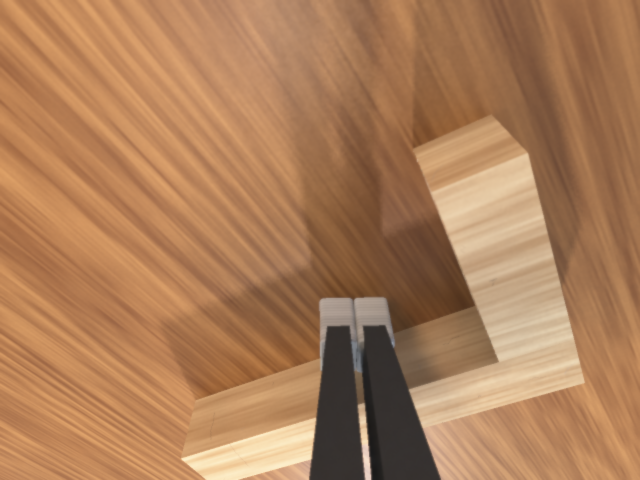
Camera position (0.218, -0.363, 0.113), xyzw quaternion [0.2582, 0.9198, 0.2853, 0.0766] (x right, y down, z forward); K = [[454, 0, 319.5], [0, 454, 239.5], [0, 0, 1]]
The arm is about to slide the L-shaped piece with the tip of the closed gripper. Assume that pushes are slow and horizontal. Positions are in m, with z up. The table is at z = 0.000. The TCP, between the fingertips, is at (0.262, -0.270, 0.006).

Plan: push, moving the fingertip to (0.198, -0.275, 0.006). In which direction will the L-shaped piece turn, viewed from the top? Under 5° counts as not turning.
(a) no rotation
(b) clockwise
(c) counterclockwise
b

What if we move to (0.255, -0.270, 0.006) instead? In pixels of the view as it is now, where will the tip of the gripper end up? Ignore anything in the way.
(372, 305)

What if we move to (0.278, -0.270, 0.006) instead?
(308, 332)
